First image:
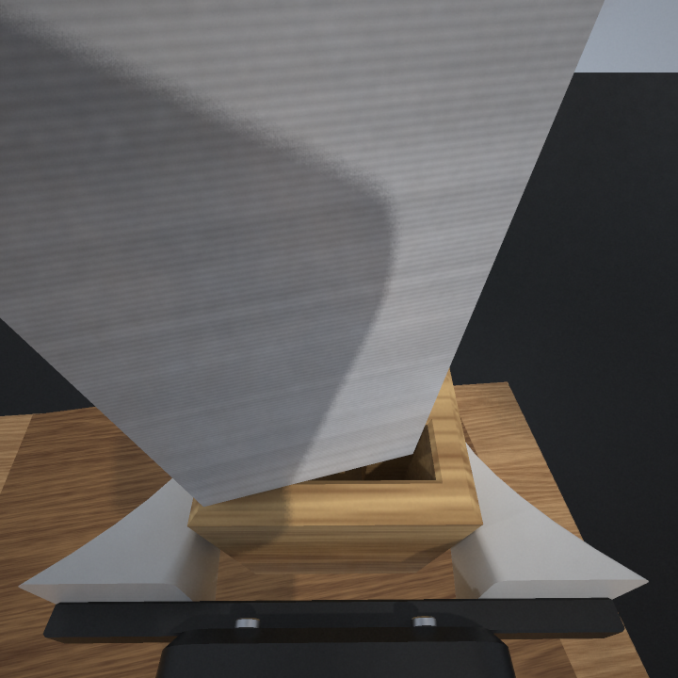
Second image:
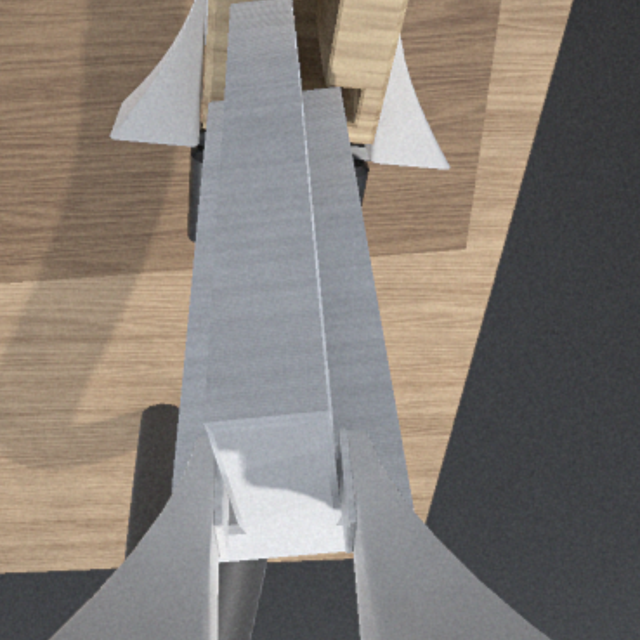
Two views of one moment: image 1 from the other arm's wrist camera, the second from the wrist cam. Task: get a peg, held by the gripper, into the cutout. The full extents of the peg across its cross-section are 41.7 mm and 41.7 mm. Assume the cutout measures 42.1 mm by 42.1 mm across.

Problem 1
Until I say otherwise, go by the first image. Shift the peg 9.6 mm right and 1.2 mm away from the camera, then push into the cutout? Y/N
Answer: No. Roll the peg 14 deg clockwise, as seen from its back end. Then make that move, and push it straight in.
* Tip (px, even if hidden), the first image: (294, 391)
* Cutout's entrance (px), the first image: (335, 389)
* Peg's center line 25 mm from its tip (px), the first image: (281, 321)
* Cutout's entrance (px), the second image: (301, 58)
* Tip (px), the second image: (270, 66)
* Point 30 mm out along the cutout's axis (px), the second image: (306, 108)
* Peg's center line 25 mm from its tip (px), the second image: (271, 108)
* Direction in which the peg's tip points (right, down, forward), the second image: [-0.04, -0.70, 0.71]
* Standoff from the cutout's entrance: 3.1 mm
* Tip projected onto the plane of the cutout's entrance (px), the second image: (270, 61)
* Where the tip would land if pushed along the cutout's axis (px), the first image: (295, 398)
